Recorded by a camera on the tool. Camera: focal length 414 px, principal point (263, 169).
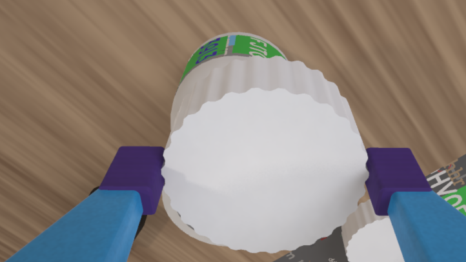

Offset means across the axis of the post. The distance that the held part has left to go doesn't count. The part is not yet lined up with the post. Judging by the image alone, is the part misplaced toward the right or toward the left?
Toward the right
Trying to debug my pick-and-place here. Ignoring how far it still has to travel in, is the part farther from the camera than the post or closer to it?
Closer
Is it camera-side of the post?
Yes.
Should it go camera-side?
No.
